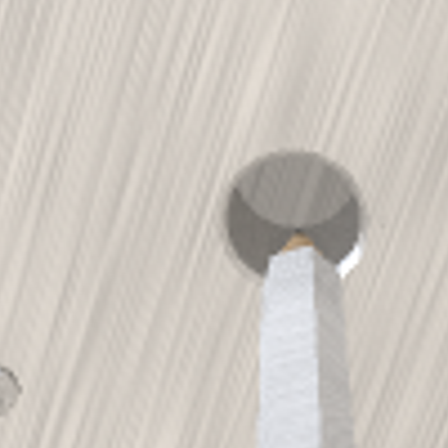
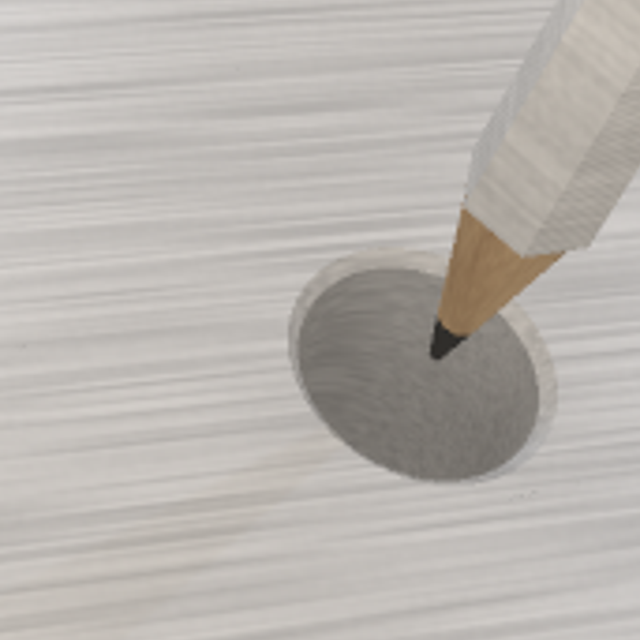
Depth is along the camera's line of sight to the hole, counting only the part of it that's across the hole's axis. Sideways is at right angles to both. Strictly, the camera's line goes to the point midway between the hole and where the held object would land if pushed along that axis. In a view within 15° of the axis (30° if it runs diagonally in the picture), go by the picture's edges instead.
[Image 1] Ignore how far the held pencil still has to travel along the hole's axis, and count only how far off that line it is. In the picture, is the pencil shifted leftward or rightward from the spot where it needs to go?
It's shifted rightward.
